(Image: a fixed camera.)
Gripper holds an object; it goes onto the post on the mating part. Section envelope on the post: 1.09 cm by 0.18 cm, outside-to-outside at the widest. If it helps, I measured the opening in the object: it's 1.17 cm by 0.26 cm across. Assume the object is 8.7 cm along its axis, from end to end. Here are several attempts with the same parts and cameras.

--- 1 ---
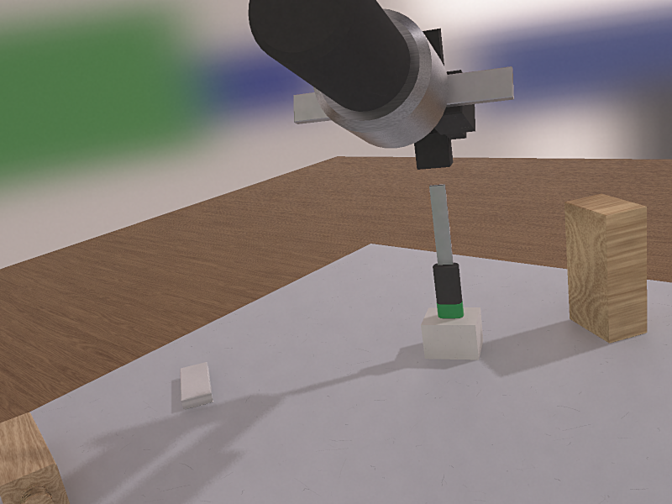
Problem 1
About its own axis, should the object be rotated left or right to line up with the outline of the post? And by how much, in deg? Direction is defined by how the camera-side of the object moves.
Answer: 0°
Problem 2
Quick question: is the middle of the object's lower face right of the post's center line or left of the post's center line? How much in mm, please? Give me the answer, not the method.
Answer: 0.0 mm
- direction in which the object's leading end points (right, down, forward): [0.15, 0.94, 0.30]

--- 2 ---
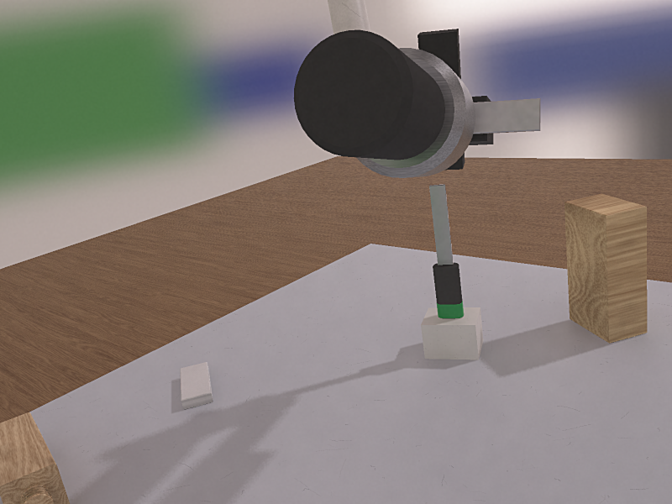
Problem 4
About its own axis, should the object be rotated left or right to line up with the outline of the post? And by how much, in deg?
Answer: left, 1°
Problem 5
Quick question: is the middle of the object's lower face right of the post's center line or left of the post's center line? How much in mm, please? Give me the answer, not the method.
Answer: right, 7.8 mm
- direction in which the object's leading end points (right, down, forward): [0.14, 0.88, 0.45]

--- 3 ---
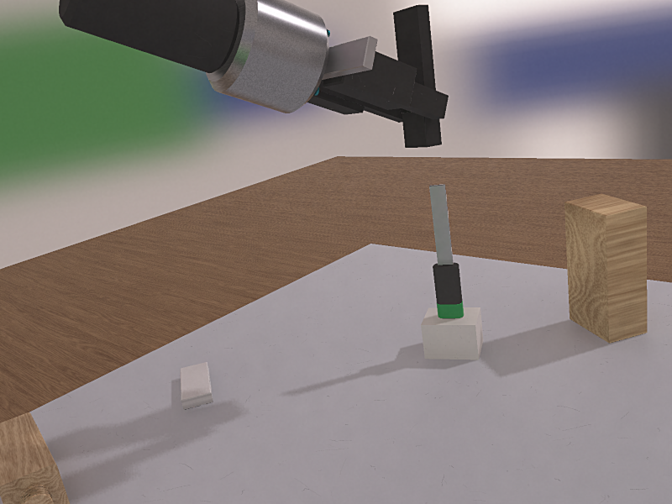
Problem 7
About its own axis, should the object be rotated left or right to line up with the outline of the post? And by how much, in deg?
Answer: right, 37°
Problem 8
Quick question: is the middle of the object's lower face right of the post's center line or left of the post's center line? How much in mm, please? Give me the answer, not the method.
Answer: left, 6.4 mm
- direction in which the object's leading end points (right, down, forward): [0.12, 0.97, 0.21]
